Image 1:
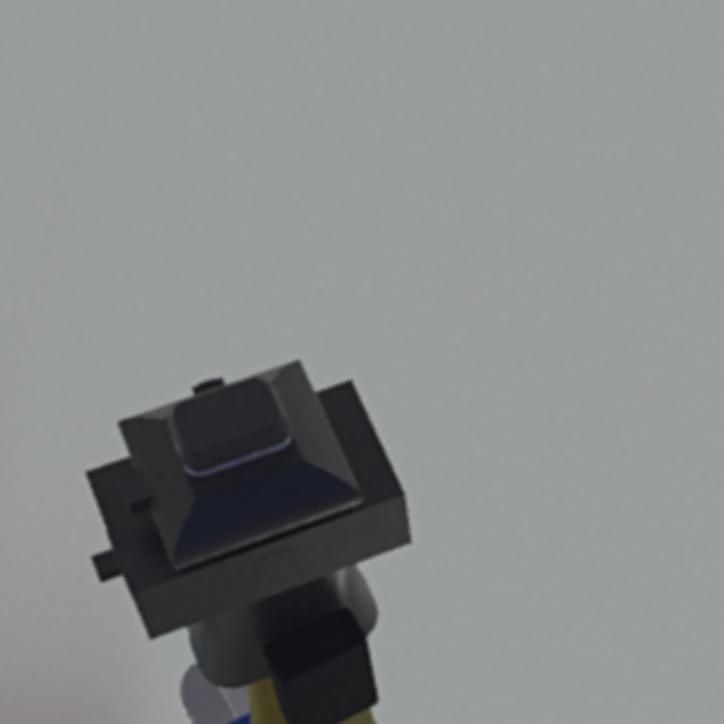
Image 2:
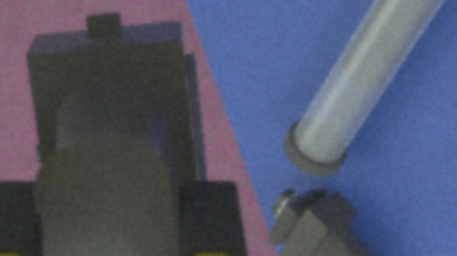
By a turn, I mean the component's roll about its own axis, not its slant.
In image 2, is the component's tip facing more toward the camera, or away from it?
Away
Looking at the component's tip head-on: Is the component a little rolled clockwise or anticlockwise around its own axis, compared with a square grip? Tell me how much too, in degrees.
Clockwise, 6°
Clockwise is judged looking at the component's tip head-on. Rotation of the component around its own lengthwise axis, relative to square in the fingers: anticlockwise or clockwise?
Clockwise
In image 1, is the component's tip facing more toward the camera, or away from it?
Toward
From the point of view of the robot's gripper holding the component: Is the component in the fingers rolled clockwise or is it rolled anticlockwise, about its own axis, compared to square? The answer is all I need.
Anticlockwise
